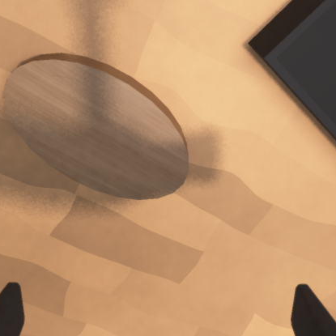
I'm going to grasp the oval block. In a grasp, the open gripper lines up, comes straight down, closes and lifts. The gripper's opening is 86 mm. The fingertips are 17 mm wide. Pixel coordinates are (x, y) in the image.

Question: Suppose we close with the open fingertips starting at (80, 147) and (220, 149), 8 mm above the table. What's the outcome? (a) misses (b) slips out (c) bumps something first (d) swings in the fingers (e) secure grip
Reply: c
